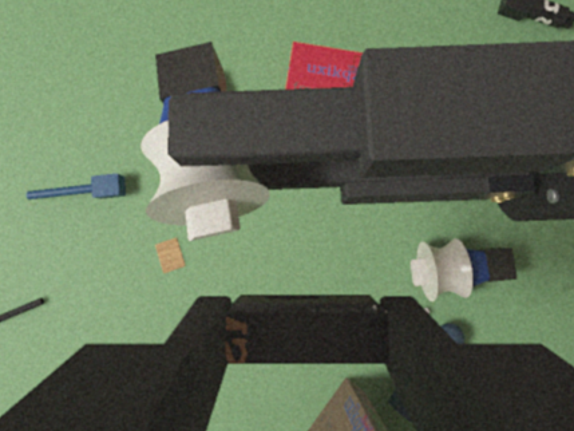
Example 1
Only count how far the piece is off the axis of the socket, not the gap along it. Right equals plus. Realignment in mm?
24.3 mm
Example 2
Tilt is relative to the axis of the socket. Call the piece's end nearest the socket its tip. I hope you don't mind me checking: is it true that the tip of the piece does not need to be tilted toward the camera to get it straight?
Yes
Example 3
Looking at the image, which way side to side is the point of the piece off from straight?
Right
